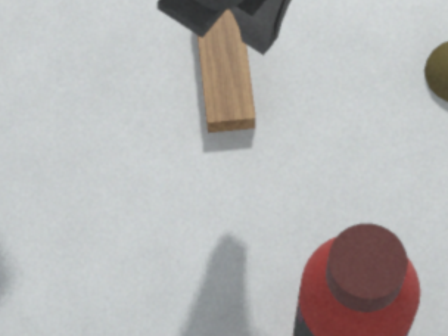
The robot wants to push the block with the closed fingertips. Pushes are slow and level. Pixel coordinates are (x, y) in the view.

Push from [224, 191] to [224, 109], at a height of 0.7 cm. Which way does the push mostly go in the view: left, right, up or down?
up

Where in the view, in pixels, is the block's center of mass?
[224, 67]

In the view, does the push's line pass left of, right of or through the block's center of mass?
Through it

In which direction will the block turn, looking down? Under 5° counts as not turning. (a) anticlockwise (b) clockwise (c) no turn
c
